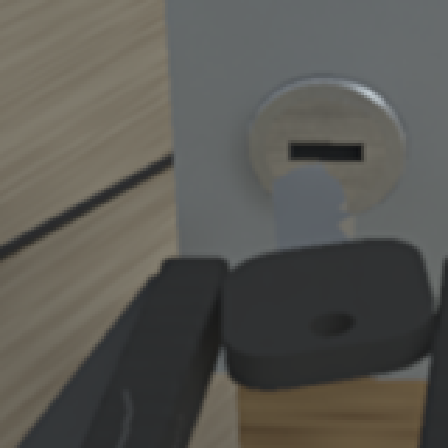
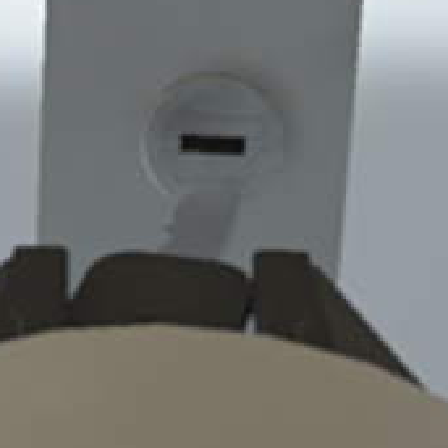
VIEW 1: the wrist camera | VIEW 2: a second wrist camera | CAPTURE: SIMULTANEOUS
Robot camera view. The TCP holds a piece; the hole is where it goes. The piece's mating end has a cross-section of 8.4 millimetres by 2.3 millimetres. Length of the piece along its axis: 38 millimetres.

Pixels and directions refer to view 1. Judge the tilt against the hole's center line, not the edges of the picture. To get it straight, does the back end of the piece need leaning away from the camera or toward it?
Away from the camera

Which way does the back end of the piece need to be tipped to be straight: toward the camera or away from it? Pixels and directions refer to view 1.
The back end needs to be tipped away from the camera.

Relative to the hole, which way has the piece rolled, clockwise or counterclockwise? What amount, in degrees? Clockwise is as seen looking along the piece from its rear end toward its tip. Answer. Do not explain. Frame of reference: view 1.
counterclockwise, 3°

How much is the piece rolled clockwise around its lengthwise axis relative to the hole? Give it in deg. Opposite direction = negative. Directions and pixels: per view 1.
-3

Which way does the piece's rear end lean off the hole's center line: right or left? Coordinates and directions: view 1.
right

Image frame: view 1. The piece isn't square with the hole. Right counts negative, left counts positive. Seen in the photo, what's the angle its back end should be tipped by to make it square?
10°

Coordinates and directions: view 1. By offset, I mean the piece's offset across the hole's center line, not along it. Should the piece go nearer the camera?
No

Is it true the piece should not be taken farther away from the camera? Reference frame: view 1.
No
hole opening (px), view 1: (326, 151)
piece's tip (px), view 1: (310, 174)
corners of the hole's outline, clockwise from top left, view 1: (288, 140), (363, 142), (364, 162), (289, 160)
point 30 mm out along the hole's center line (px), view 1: (274, 325)
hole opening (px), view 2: (212, 144)
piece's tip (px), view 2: (214, 189)
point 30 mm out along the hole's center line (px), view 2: (222, 223)
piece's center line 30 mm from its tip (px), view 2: (156, 316)
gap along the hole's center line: 9.3 mm
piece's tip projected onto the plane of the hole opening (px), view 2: (212, 166)
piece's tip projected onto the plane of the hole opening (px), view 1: (325, 128)

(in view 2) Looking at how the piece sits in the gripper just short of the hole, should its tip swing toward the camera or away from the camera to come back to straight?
Its tip should swing 7° away from the camera.
